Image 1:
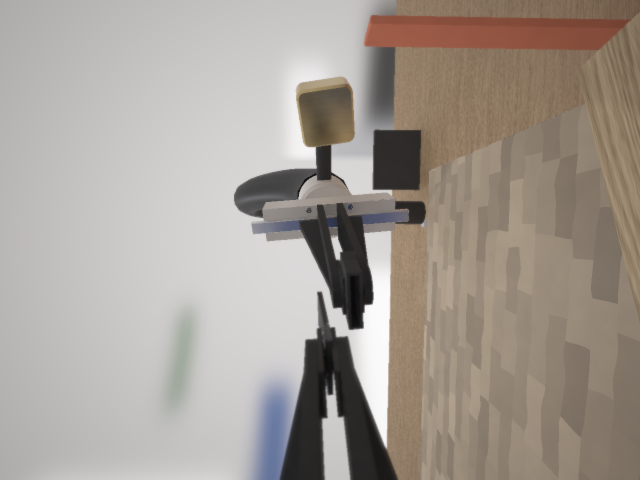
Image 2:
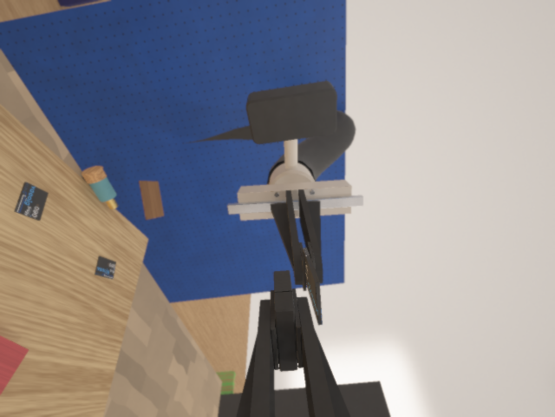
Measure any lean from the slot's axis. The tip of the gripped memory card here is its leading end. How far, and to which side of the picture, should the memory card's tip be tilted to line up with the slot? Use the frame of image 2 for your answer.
2.9° to the left

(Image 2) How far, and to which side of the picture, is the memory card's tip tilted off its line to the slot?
2.9° to the right

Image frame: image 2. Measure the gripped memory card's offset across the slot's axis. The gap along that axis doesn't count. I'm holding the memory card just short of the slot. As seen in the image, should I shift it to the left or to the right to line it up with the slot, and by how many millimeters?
To the left, 15 mm

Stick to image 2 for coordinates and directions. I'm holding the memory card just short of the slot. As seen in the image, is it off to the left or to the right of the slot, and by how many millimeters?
To the right, 15 mm

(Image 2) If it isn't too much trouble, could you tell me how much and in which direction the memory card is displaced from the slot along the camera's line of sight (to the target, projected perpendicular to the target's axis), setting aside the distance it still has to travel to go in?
6 mm away from the camera

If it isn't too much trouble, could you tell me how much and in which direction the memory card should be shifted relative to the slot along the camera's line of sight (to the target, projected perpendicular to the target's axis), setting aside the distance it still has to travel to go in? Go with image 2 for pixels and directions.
6 mm toward the camera
